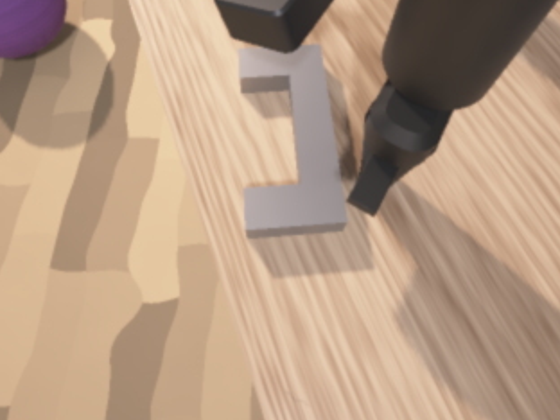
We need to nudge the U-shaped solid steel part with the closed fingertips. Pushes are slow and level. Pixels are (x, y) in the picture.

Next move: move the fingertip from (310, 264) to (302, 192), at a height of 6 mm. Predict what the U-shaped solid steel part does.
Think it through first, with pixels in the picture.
In the picture, it goes mostly up.
The center of mass is at (296, 132).
The push's line passes through the center of mass.
Pushing up, through the center of mass, slides it with almost no turn.
Answer: It slides along with almost no turn.
